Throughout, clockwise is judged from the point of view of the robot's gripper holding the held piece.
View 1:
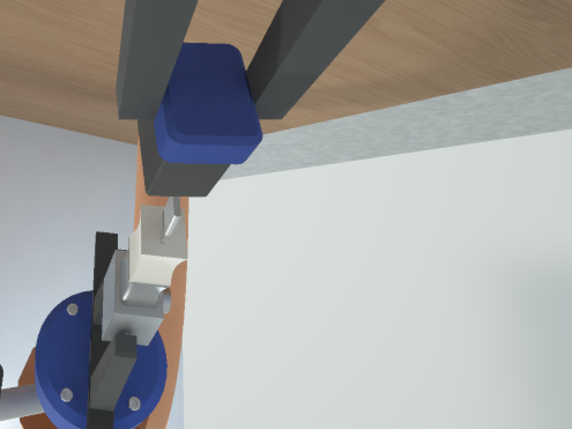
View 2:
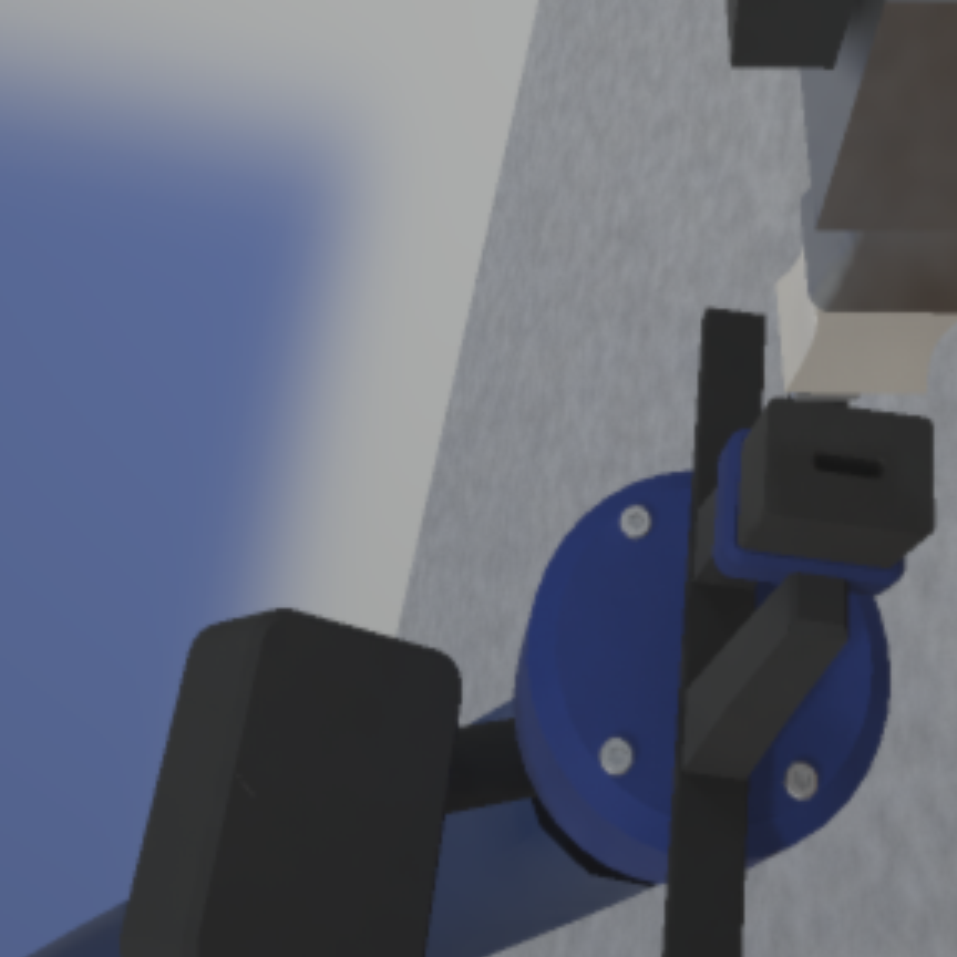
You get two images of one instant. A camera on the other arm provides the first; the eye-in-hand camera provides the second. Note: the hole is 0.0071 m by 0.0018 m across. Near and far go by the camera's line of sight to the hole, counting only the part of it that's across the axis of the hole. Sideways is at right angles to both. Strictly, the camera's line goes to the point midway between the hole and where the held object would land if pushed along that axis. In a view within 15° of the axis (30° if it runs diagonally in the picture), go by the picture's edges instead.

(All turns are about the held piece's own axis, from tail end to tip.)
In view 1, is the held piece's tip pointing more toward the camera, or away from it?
Toward
